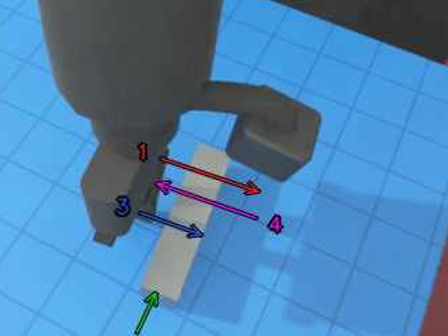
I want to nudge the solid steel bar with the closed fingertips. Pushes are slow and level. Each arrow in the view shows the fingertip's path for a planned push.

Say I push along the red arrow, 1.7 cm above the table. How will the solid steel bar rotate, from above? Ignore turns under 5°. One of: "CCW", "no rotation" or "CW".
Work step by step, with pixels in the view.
The push goes from (161, 158) to (258, 191).
In the view, it goes mostly right.
The center of mass is at (187, 223).
The push's line passes above the center of mass.
Pushing right, above the center of mass, turns it clockwise.
Answer: CW
